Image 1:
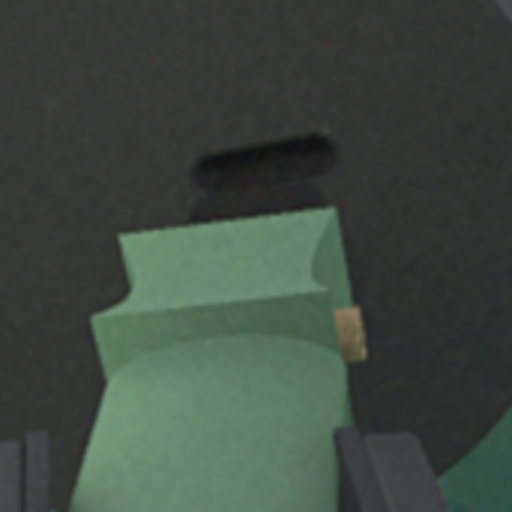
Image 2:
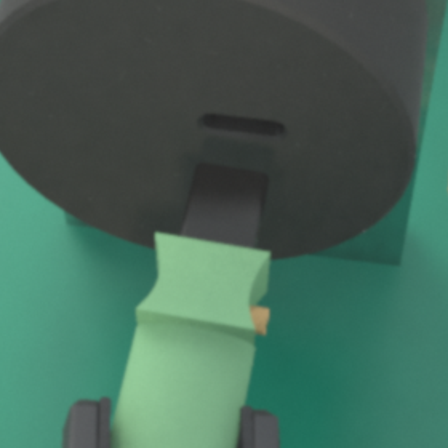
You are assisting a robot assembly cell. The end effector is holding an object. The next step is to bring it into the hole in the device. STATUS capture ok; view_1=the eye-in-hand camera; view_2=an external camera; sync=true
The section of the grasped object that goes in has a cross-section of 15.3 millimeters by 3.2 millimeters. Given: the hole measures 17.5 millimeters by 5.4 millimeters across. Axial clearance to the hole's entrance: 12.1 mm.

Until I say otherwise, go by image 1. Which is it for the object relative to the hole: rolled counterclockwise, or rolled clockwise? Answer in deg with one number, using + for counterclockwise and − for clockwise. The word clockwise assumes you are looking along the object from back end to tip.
-3
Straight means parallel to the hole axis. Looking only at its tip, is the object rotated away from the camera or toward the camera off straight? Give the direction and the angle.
Toward the camera, 4°
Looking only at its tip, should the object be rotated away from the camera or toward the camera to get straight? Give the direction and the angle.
Away from the camera, 4°
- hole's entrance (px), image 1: (265, 169)
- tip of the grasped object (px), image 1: (257, 200)
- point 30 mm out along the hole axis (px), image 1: (247, 274)
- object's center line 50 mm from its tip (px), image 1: (210, 462)
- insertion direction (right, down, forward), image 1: [0.20, -0.35, 0.92]
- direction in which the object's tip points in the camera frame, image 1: [0.21, -0.41, 0.89]
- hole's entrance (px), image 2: (242, 127)
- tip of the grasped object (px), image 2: (232, 171)
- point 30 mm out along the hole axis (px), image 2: (217, 247)
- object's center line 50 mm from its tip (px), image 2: (181, 400)
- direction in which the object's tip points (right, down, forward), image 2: [0.17, -0.85, 0.50]
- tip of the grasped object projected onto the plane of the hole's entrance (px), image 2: (242, 125)
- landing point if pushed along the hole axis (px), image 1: (263, 162)
